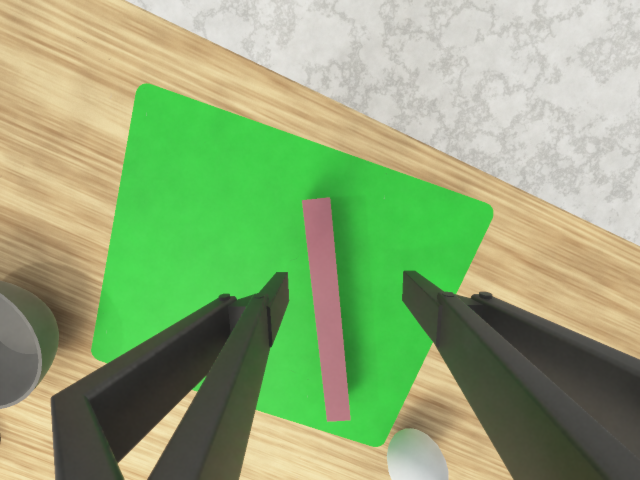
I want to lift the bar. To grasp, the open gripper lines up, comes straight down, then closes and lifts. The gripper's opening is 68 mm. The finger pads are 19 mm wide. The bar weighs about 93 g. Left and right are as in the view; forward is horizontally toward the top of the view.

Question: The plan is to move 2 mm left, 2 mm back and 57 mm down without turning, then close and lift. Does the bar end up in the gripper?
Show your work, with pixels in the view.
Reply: Open fingertips: (296, 264) and (378, 263)
Their height above the table: 10 mm
Way in: clear.
The fingers overlap it by 16 mm from their tips.
Width at the pads: 20 mm
Once gripped, the pads press on it head-on.
Weight: about 93 g
Center of mass: (328, 312), 42 mm horizontally from the middle of where it's gripped
The pads can hold that.
Answer: Yes

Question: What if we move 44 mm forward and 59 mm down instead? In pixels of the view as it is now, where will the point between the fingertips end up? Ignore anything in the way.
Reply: (340, 207)

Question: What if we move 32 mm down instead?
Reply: (342, 270)

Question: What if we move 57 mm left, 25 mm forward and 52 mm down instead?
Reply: (269, 231)

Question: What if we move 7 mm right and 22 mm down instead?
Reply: (353, 274)
